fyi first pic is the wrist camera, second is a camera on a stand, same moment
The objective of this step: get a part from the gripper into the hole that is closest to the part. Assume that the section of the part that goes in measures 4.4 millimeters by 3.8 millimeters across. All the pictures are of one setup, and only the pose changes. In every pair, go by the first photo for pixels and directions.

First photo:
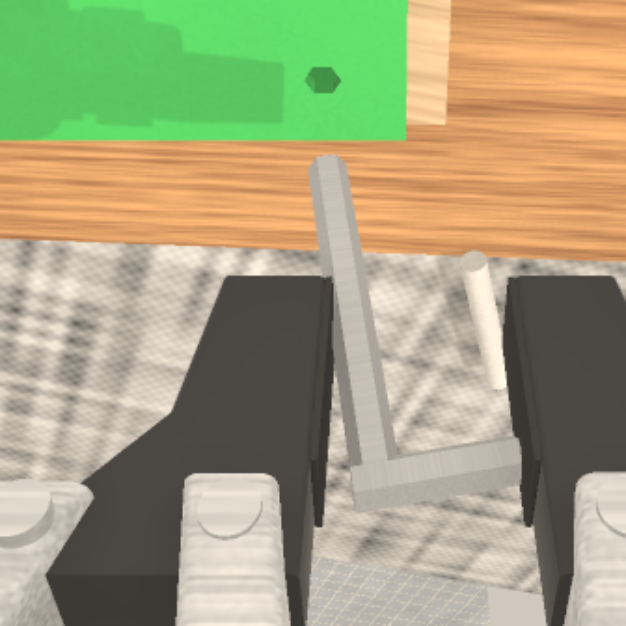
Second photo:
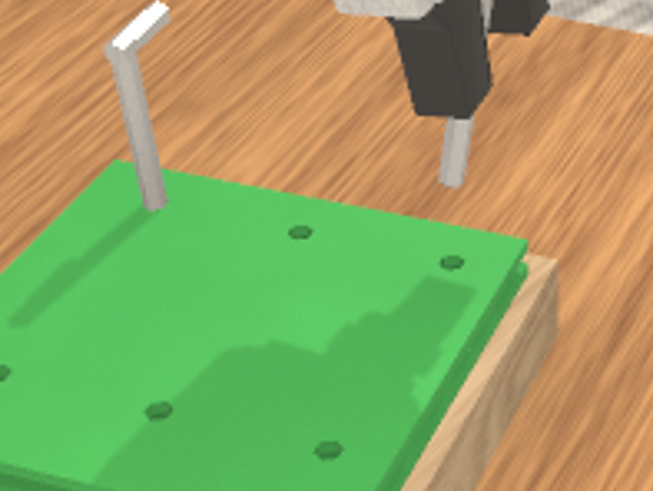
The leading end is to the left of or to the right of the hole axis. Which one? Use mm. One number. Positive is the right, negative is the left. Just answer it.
+1.4
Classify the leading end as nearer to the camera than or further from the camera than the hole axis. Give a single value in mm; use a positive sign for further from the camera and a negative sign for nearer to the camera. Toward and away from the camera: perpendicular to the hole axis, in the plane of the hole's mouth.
0.0
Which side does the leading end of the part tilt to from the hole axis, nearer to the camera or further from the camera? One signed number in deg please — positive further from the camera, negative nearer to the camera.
-7
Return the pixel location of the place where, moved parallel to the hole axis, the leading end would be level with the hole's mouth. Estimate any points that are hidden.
(334, 81)

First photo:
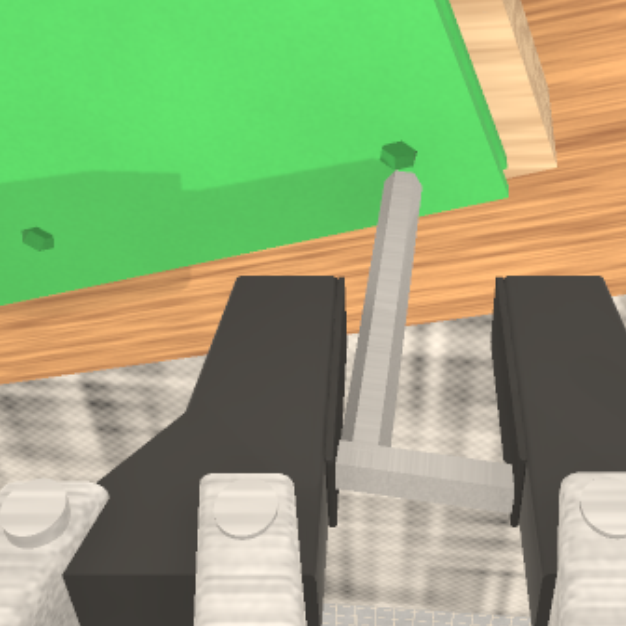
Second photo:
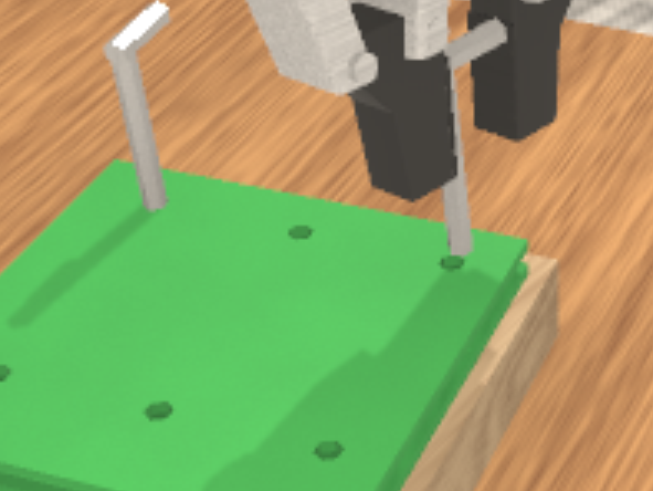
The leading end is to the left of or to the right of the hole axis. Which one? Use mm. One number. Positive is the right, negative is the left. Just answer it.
+0.9
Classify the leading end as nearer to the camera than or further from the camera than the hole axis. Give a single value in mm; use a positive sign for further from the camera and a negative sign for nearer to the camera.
+1.5
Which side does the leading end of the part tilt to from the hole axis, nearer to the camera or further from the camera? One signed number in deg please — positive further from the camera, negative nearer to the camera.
+1
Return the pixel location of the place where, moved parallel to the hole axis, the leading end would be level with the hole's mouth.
(405, 166)

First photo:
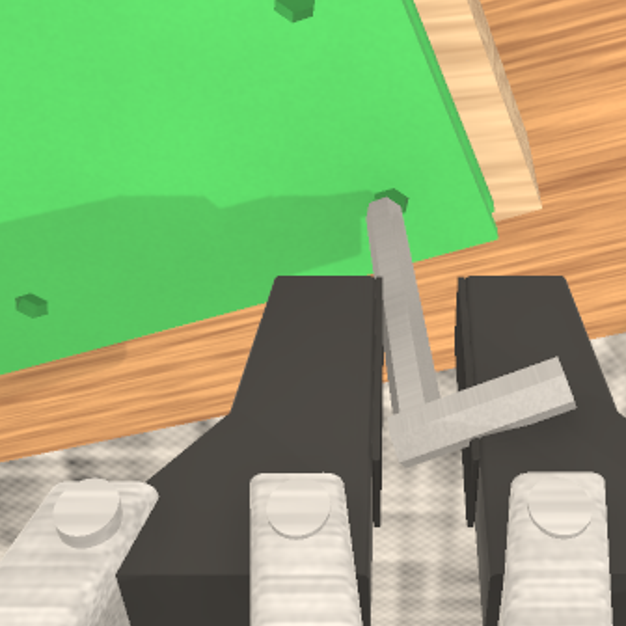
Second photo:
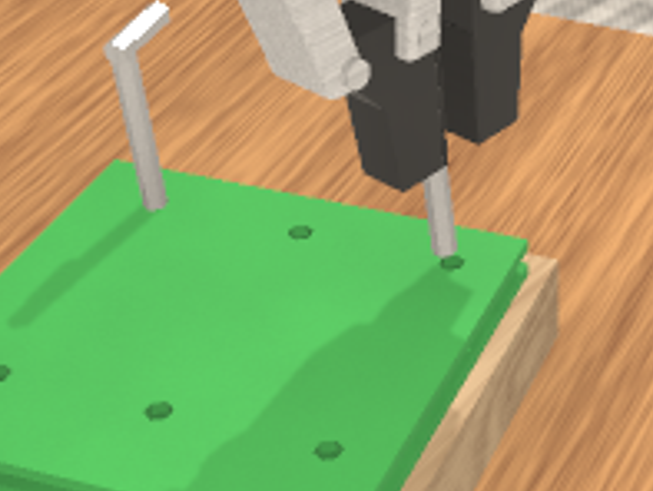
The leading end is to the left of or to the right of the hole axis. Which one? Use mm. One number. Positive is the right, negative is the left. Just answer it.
-0.9
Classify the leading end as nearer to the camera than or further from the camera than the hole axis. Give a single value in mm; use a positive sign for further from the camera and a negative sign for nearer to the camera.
-0.6
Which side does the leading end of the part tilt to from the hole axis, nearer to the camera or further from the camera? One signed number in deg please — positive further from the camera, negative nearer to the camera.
+10
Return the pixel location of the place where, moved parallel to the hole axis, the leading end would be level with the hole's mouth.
(383, 199)

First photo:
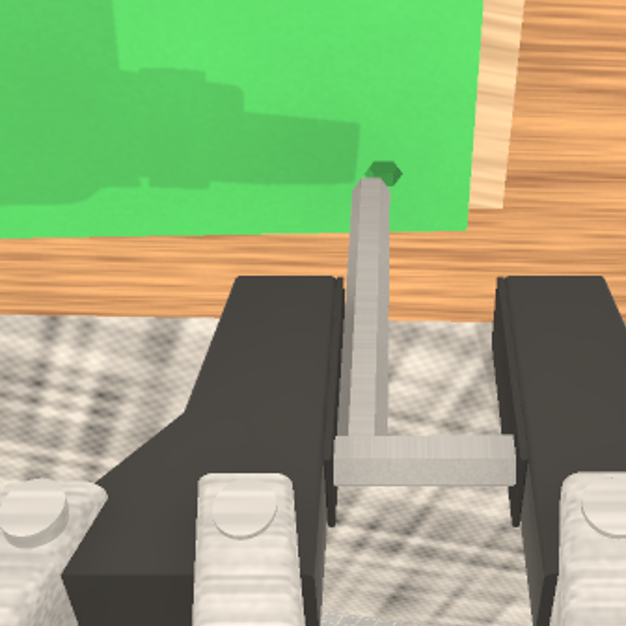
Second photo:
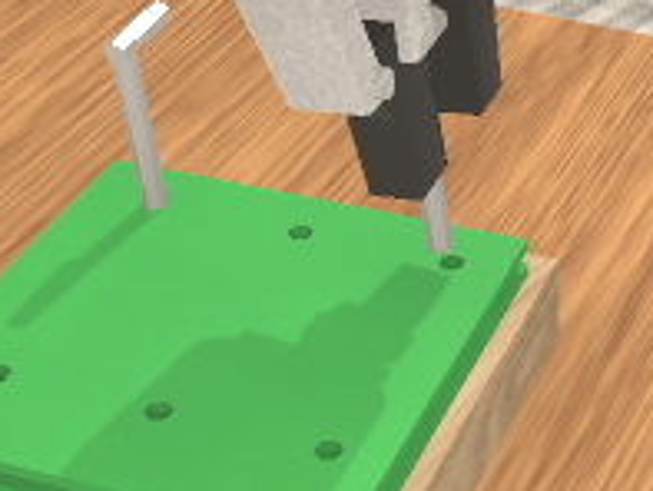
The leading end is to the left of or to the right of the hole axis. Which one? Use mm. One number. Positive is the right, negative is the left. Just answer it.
-1.5
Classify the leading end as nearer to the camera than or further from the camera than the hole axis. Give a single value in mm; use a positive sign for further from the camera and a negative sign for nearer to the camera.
-1.2
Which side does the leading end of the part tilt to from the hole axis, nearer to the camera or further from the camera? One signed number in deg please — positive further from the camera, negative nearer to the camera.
+5
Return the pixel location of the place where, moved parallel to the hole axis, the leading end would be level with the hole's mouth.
(371, 167)
